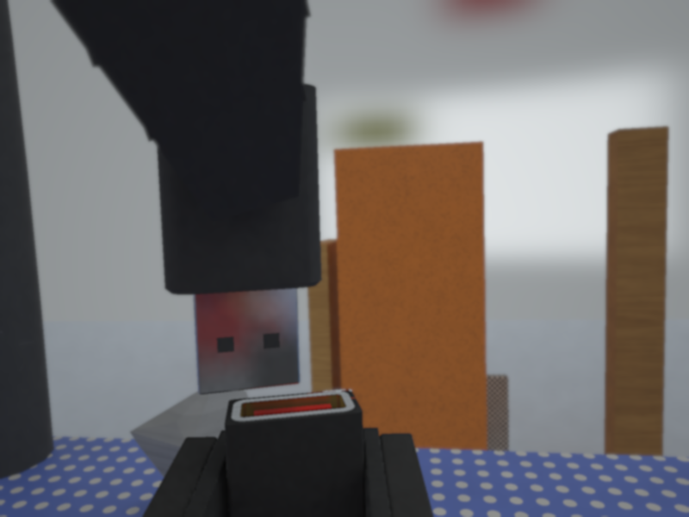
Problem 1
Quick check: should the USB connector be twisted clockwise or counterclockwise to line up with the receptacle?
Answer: clockwise
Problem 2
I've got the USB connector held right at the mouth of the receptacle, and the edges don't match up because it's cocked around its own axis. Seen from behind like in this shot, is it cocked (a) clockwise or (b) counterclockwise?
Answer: b
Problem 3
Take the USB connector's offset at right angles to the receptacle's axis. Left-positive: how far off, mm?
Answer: 5.2 mm
